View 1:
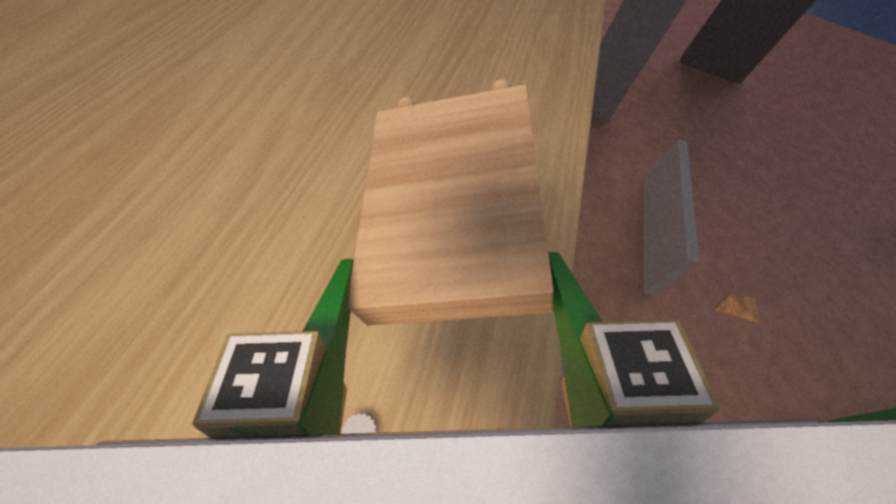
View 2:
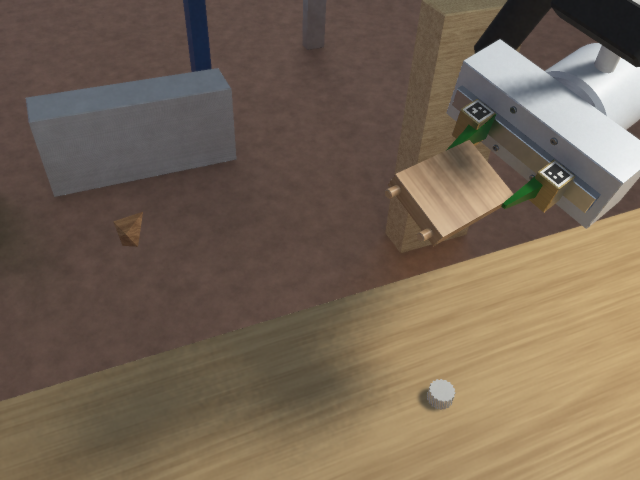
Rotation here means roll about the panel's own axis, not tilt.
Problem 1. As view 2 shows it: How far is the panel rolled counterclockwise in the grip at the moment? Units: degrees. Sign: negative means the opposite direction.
-12
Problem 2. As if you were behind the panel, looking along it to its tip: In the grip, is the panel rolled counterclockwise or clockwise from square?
counterclockwise
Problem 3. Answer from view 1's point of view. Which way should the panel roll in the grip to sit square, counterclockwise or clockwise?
clockwise
